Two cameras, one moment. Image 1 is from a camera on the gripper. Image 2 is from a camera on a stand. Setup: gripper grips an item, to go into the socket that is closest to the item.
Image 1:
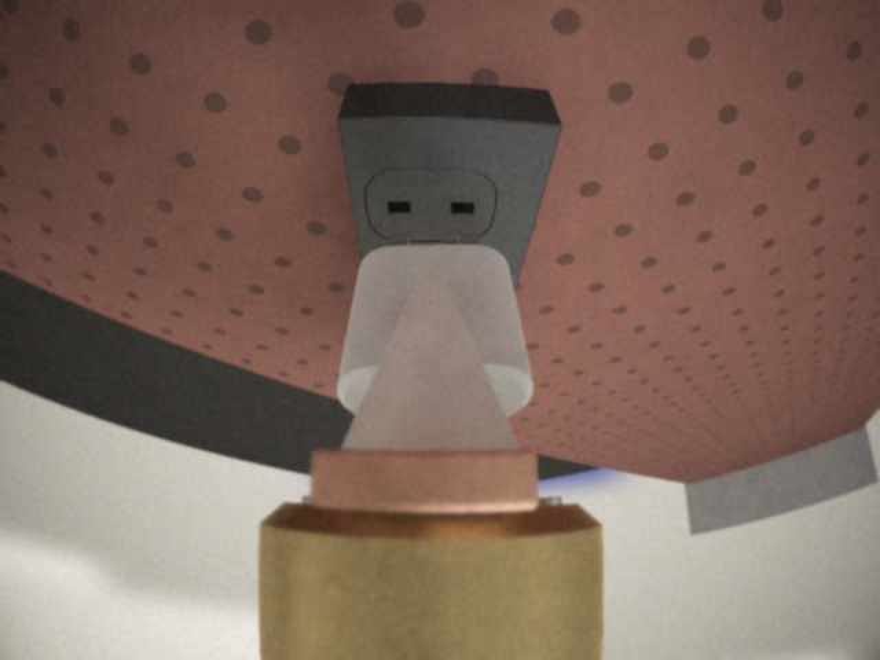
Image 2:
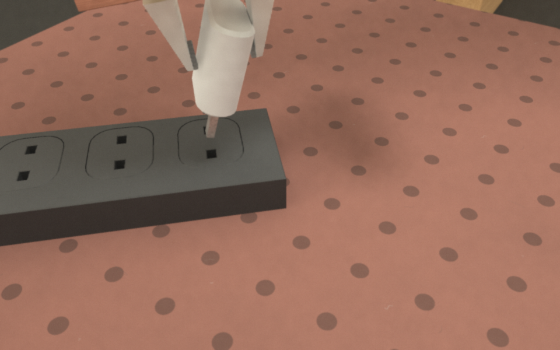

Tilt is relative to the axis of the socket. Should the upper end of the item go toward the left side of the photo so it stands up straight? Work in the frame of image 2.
Yes

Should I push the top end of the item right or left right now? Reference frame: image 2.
Left

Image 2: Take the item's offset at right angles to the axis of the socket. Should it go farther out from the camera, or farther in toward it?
Farther out from the camera, 1.1 mm.

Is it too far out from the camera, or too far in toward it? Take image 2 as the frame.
Too far in toward the camera, 1.1 mm.

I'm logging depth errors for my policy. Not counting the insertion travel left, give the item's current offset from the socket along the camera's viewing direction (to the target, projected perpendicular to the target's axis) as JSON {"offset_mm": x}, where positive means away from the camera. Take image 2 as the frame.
{"offset_mm": -1.1}
